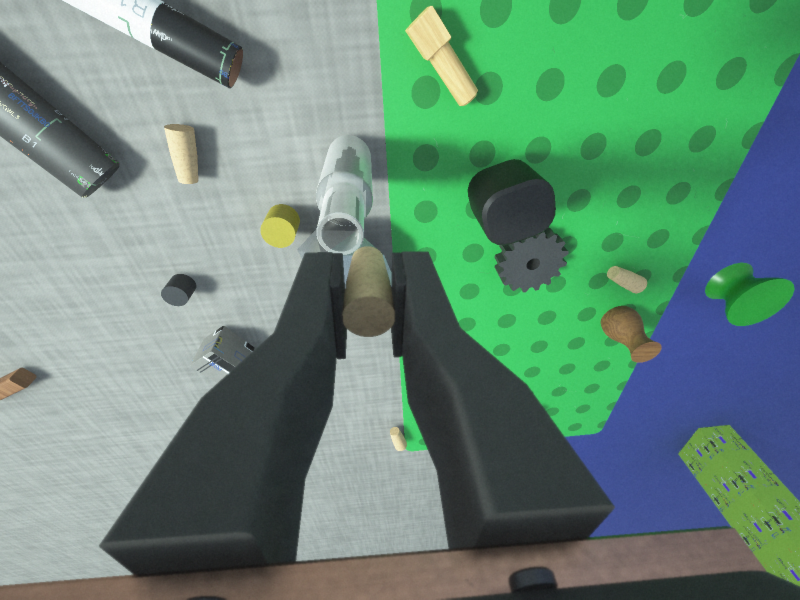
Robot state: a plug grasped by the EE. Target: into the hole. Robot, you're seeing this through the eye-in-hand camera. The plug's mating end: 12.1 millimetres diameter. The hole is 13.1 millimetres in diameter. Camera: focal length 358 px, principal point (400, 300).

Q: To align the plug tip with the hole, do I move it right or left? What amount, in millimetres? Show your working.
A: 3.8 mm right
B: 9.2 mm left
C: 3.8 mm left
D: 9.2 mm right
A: Leading end at (367, 260), hole at (340, 235)
Gap along the axis ≈ 21.5 mm
Pushed straight in, it lands at (367, 228)
Its miss has a component of 26.6 px right
Scale that way ≈ 2.89 px/mm
Offset = 26.6 / 2.89 = 9.2 mm
So: B
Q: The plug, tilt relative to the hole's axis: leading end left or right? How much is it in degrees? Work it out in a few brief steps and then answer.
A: Leading end at (367, 260)
20 mm back along its center line: (368, 300)
If it were straight, that would be at (368, 300)
The difference has a component of 0.4 px right
At about 3.9 px/mm, that's 0.4 / 3.9 = 0.1 mm
Its back end leans asin(0.1 / 20) = 0° that way
So: 0 degrees
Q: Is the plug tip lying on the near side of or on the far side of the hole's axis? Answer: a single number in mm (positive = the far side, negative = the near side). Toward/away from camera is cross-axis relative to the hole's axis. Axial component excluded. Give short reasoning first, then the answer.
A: Leading end at (367, 260), hole at (340, 235)
Gap along the axis ≈ 21.5 mm
Pushed straight in, it lands at (367, 228)
Its miss has a component of 9.0 px to the near side
Scale that way ≈ 2.6 px/mm
Offset = 9.0 / 2.6 = 3.5 mm
So: -3.5
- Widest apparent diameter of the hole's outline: 38 px
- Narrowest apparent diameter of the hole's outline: 33 px
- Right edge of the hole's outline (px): (359, 236)
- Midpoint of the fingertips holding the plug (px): (368, 289)
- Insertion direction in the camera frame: [-0.08, -0.61, 0.79]
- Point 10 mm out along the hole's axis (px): (338, 249)
